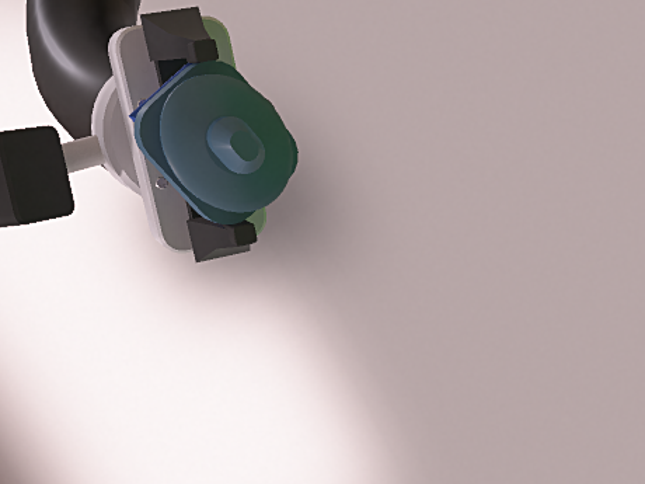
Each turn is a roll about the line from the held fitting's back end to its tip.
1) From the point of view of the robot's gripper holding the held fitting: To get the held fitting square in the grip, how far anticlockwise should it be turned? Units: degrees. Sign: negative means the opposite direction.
30
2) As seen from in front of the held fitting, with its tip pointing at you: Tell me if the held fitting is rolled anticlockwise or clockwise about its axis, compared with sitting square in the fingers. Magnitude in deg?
30 degrees anticlockwise
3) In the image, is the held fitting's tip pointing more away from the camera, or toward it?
Toward
